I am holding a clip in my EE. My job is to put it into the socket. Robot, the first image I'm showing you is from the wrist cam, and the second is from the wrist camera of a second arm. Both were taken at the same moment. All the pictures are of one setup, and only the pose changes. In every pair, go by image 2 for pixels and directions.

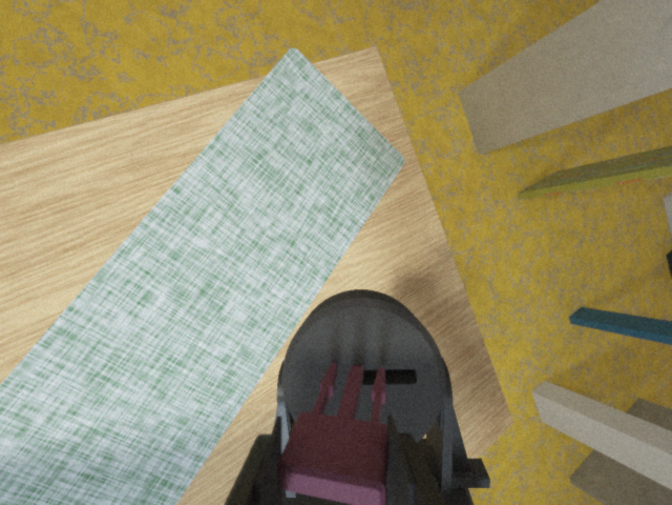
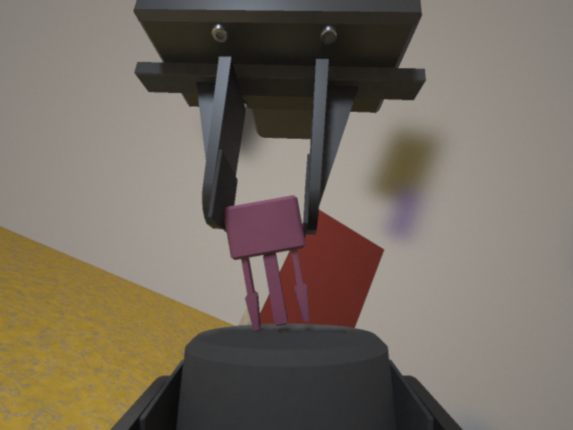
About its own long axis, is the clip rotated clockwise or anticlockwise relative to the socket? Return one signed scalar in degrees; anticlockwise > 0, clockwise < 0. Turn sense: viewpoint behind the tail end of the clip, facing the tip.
-2

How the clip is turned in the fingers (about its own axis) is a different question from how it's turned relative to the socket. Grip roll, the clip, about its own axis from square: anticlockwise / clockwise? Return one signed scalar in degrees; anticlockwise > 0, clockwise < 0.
2

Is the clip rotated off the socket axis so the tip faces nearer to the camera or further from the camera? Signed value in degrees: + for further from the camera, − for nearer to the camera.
16

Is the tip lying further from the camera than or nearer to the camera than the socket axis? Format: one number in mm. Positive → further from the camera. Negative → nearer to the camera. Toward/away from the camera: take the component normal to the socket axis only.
2.7

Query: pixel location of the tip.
(281, 323)

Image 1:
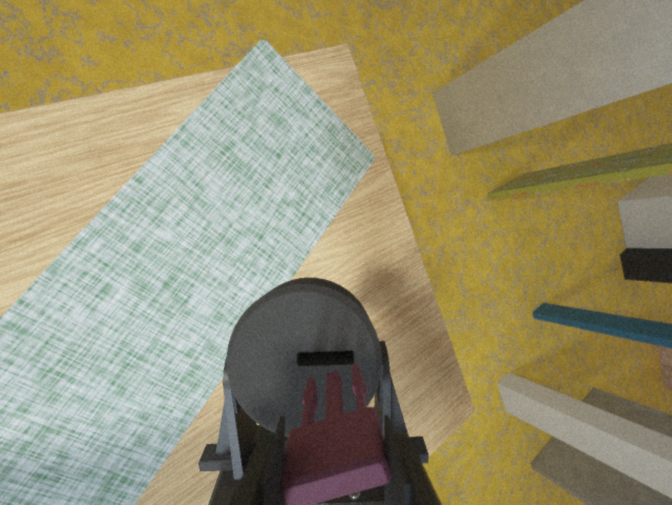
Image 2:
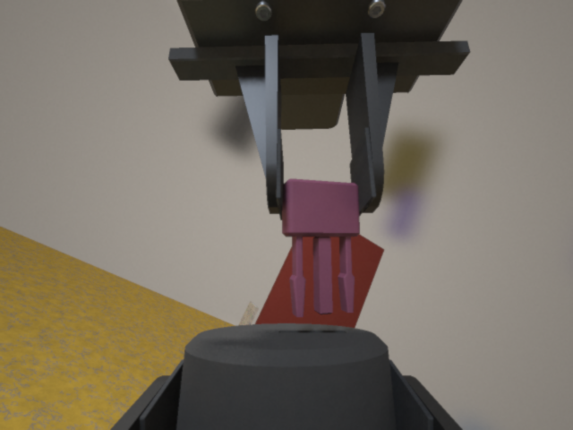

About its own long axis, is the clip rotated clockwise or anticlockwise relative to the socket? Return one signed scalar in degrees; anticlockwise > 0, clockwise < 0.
17

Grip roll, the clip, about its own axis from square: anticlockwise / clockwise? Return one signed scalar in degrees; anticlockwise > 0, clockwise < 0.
18

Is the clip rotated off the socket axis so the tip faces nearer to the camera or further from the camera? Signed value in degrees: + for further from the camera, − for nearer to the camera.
10

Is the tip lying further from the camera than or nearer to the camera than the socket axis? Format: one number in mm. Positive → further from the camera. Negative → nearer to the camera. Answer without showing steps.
-3.8

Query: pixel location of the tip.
(323, 312)

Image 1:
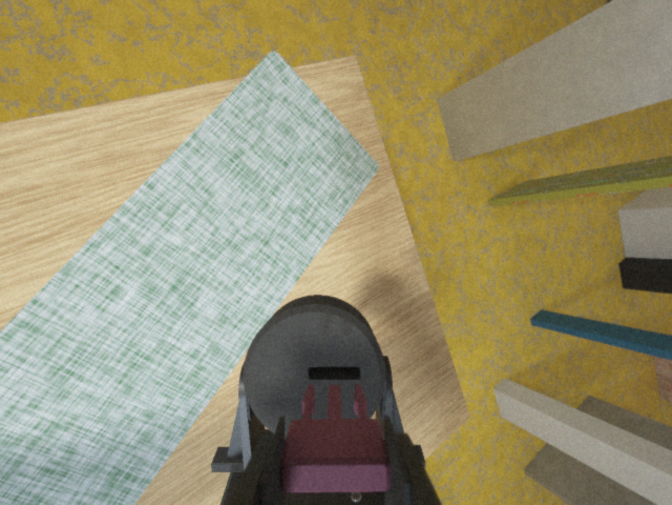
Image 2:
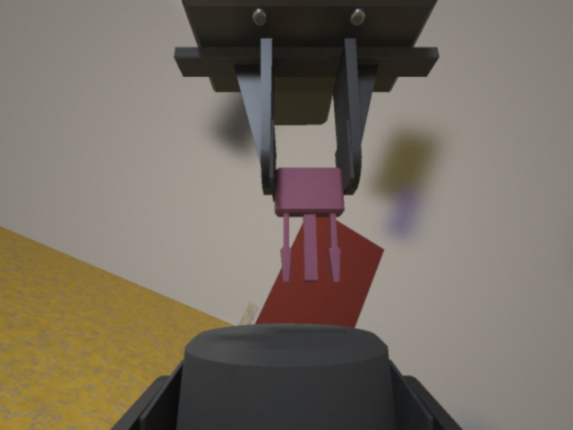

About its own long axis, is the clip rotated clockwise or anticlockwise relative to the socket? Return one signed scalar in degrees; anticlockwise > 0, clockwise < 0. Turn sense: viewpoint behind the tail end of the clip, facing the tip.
0

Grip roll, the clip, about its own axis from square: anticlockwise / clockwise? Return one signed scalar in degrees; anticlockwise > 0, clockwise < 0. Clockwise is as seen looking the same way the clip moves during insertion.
0

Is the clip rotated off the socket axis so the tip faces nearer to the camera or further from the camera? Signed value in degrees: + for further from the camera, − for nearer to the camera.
0

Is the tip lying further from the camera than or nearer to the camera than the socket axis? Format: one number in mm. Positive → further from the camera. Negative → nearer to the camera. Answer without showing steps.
0.0

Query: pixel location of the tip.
(310, 282)

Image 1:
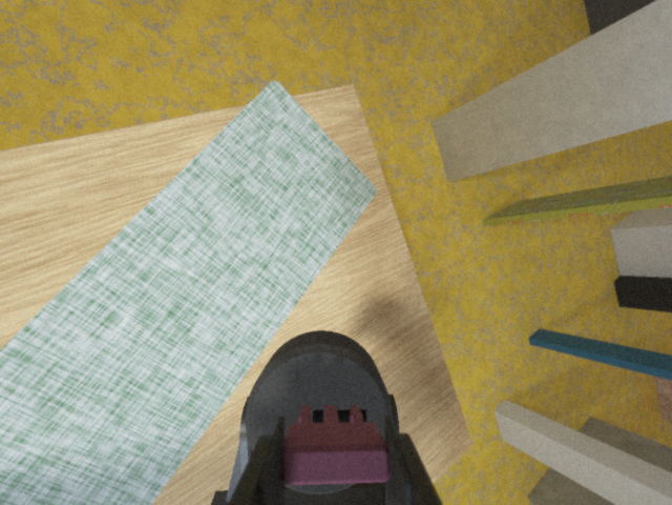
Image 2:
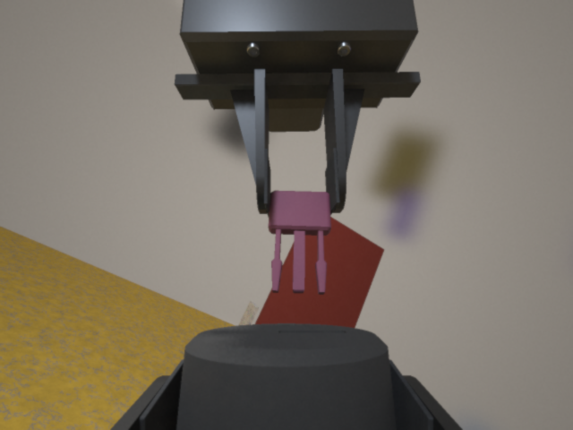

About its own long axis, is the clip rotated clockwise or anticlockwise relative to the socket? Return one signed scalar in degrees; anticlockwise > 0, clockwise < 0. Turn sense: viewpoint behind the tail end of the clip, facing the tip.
-1

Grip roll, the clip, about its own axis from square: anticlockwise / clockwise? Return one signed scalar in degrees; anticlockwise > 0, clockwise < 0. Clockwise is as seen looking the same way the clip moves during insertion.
0

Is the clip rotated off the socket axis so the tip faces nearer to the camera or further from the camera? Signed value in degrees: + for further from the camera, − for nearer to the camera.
-10

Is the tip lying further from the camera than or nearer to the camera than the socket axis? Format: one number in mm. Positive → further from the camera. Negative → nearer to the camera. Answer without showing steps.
6.8

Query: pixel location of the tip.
(298, 292)

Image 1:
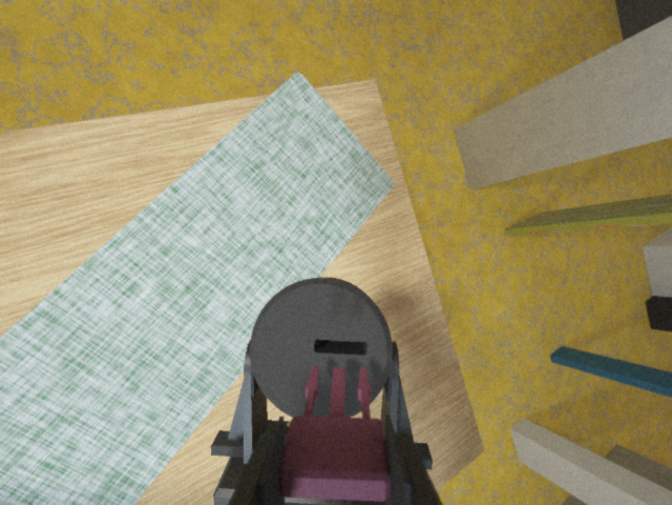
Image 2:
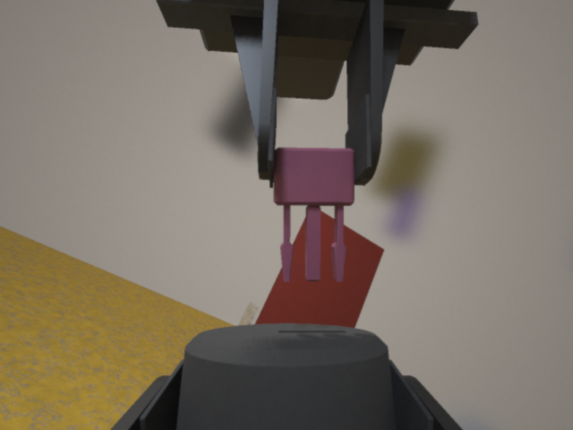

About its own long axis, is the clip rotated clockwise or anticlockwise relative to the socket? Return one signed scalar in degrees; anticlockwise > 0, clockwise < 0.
2

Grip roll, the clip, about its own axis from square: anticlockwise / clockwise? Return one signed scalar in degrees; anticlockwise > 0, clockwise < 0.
0

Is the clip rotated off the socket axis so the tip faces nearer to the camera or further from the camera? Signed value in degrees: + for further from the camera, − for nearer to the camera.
18

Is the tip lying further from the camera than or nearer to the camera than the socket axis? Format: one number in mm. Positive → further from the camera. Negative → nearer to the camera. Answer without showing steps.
-4.6

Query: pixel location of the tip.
(312, 279)
